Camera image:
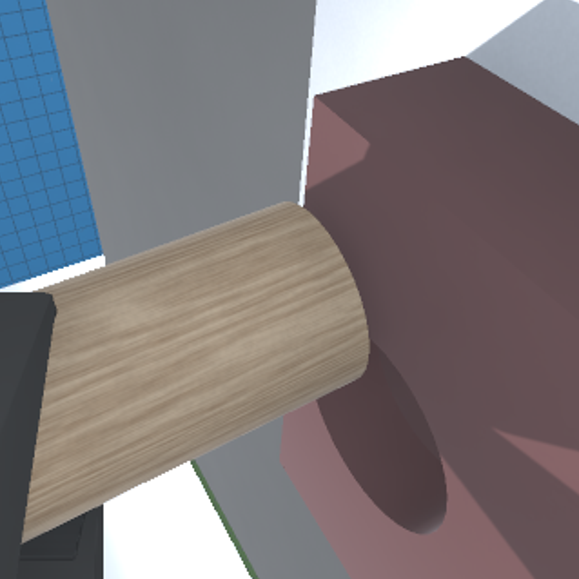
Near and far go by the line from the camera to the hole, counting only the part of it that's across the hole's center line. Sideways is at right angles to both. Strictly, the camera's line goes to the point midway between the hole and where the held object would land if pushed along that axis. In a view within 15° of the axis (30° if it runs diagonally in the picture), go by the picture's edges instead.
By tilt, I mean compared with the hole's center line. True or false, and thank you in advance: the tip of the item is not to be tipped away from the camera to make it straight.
False
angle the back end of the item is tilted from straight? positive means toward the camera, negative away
-2°
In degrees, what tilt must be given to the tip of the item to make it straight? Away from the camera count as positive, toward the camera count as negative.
+2°
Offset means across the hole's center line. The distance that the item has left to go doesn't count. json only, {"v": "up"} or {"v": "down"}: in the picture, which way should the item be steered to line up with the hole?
{"v": "down"}
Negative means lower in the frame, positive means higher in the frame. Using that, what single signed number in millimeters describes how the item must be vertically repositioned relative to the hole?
-23.2 mm
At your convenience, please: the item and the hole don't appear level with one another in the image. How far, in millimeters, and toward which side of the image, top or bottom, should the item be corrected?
Toward the bottom, 23.2 mm
